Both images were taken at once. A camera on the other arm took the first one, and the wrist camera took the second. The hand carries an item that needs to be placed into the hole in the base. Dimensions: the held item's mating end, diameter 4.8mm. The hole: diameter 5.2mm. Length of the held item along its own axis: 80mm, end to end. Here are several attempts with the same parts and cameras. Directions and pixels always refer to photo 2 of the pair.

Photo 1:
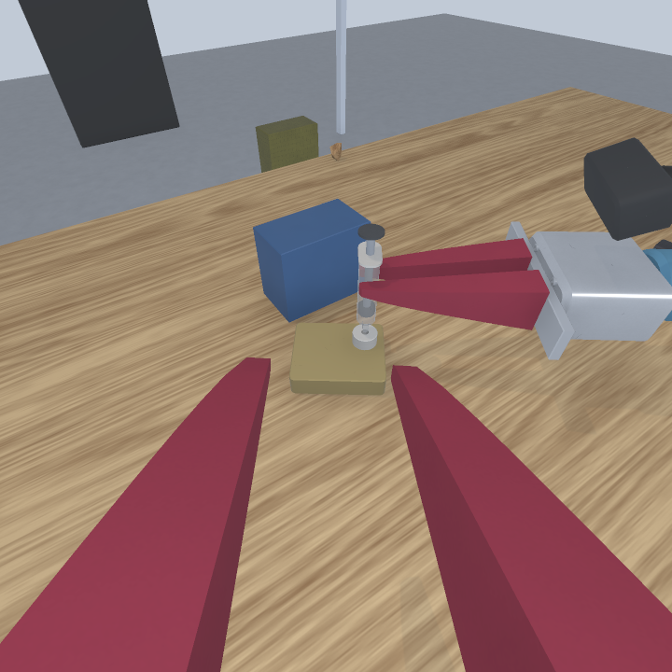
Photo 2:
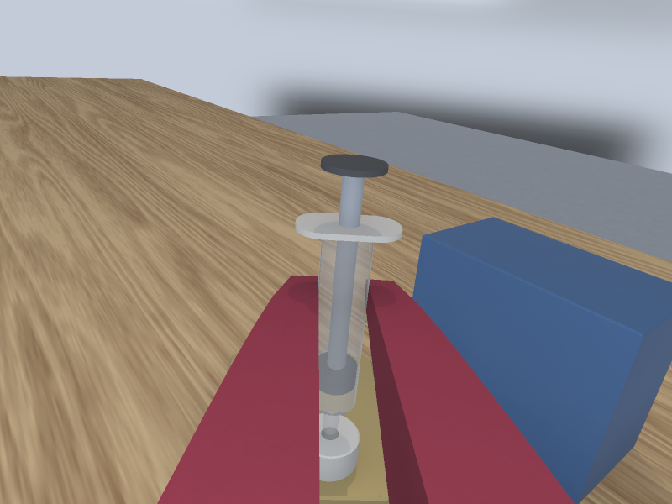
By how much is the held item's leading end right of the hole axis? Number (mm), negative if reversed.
0.0
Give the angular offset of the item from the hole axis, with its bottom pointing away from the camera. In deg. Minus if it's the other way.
0
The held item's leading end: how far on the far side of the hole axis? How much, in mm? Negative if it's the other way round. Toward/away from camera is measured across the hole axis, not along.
0.0
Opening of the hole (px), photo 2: (329, 433)
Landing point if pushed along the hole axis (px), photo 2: (329, 433)

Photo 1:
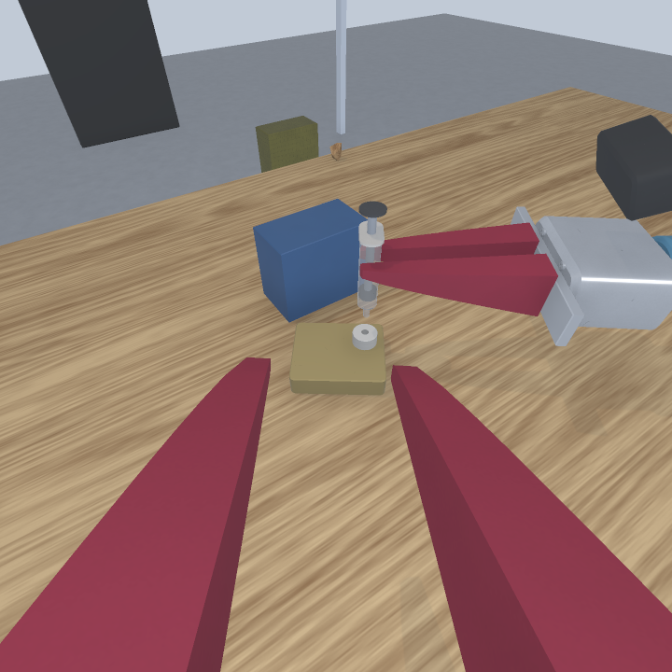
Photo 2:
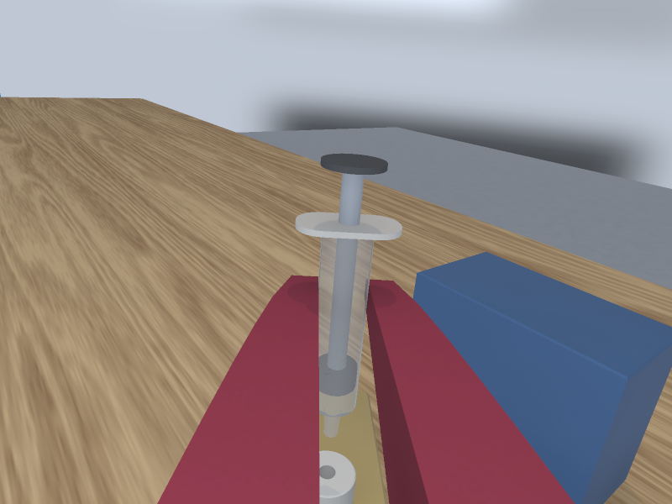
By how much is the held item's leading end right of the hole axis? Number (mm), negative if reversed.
0.0
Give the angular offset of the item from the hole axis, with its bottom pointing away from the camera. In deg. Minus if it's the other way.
0
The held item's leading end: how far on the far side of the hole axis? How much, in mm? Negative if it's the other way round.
0.0
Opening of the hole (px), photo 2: (327, 472)
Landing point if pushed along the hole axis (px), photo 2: (327, 472)
